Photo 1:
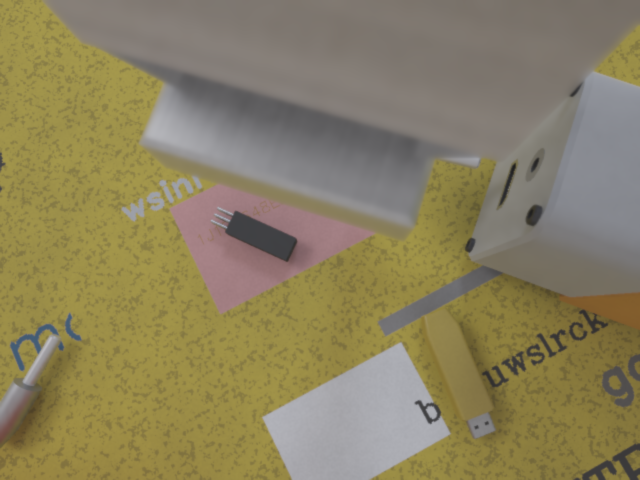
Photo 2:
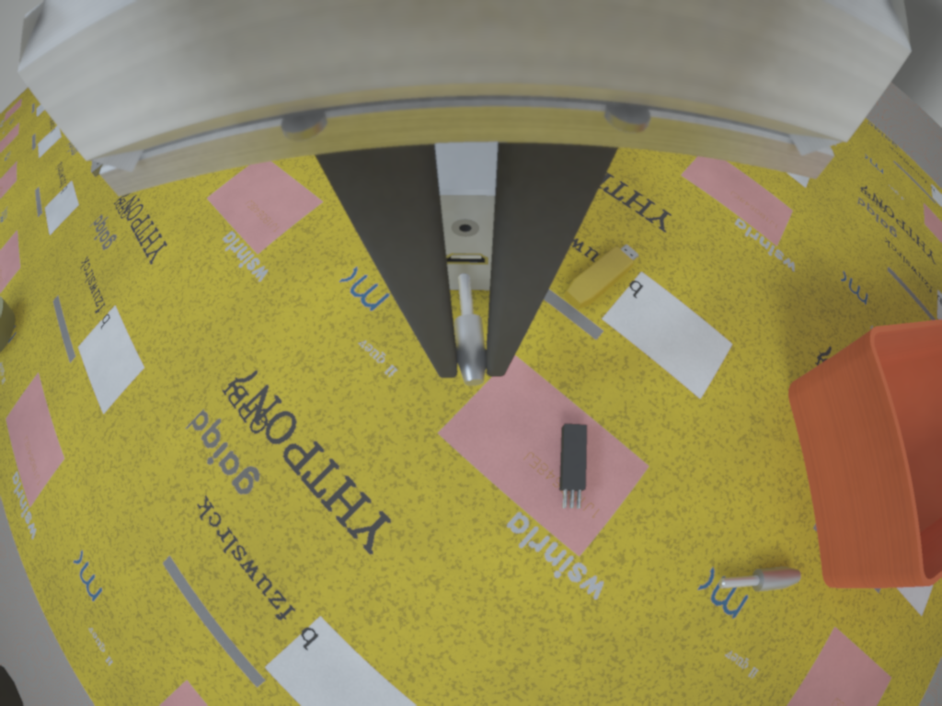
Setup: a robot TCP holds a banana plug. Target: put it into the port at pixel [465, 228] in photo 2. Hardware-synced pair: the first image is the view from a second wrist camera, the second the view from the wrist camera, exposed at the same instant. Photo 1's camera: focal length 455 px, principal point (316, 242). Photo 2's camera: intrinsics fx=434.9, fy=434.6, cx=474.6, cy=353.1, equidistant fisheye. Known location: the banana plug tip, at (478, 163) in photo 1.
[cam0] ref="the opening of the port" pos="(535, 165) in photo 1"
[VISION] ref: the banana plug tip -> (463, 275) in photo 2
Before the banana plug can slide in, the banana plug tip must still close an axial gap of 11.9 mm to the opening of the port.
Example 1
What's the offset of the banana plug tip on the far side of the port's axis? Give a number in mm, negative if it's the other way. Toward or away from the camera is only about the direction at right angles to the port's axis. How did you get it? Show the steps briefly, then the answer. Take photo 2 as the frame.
Photo 2: tip at (463, 275), port at (465, 228)
Photo 1: tip at (478, 163), port at (535, 165)
Let g be the gap along the axis, d the offset away from photo 2's camera, and s the offset to the right in photo 2
s ≈ 0.1 mm
In photo 2 it looks 16.6 mm out along the axis: 0.76 g + 0.65 d = 16.6
In photo 1 it looks 14.5 mm out along the axis: 0.96 g + 0.26 d - 0.11 s = 14.5
Solving: g = 12.0 mm, d = 11.5 mm
Answer: +11.5
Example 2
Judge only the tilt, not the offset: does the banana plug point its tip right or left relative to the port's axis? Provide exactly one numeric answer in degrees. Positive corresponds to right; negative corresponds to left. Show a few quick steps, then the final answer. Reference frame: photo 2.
Tip at (463, 275)
30 mm back along its center line: (471, 354)
If it were straight, that would be at (461, 354)
The difference has a component of 10.4 px right
At about 3.17 px/mm, that's 10.4 / 3.17 = 3.3 mm
Its tail end leans asin(3.3 / 30) = 6° that way, so its tip points left
Answer: -6
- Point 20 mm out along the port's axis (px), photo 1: (464, 140)
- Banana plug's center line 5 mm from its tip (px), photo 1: (462, 159)
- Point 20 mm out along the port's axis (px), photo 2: (463, 276)
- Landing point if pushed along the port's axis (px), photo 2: (464, 248)
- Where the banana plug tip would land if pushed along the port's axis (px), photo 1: (517, 176)
